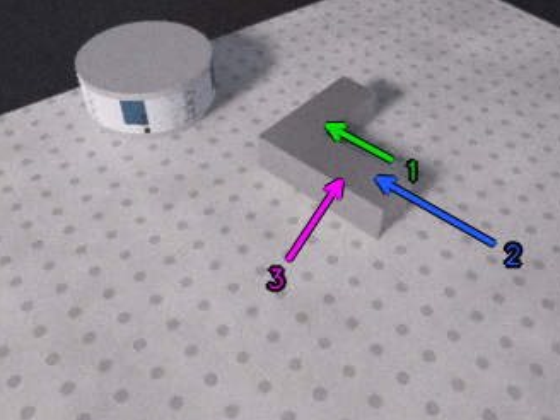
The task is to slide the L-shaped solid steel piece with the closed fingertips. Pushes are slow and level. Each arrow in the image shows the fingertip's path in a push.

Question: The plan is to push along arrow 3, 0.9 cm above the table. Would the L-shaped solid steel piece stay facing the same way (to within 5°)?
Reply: No.

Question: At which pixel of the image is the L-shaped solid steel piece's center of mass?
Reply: (331, 150)

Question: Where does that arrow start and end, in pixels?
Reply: From (288, 259) to (340, 181)
